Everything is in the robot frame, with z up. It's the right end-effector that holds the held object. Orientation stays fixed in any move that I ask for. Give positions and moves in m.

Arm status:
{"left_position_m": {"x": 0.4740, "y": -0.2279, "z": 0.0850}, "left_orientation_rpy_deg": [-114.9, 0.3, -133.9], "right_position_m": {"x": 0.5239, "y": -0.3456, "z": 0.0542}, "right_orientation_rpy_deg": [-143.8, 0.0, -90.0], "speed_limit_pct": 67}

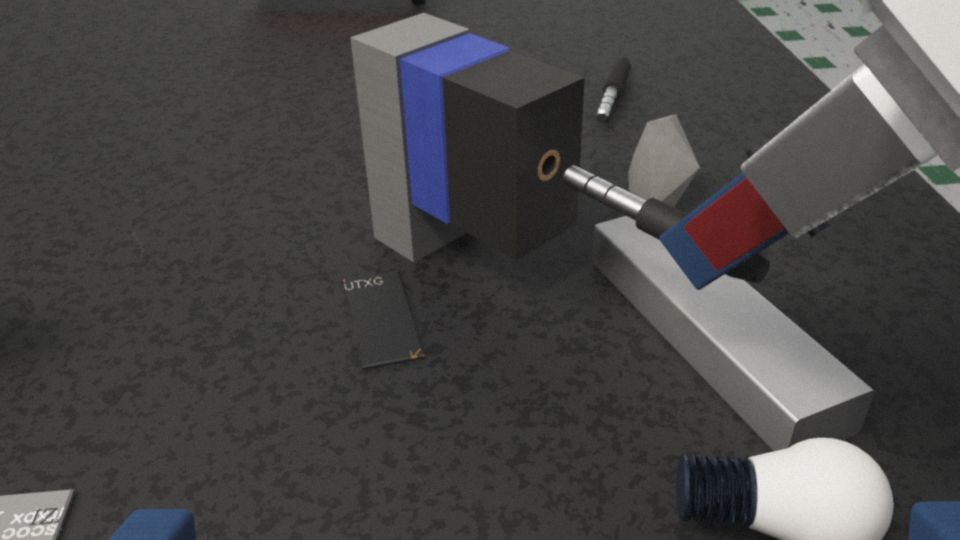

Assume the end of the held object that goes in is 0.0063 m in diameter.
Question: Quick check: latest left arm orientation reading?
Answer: [-114.9, 0.3, -133.9]
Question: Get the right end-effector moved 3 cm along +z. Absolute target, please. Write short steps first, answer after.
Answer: Now at {"x": 0.5239, "y": -0.3456, "z": 0.0542}
Move by {"x": 0.0000, "y": 0.0000, "z": 0.0300}
x: 0.5239 + 0.0000 = 0.5239
y: -0.3456 + 0.0000 = -0.3456
z: 0.0542 + 0.0300 = 0.0842
=> {"x": 0.5239, "y": -0.3456, "z": 0.0842}
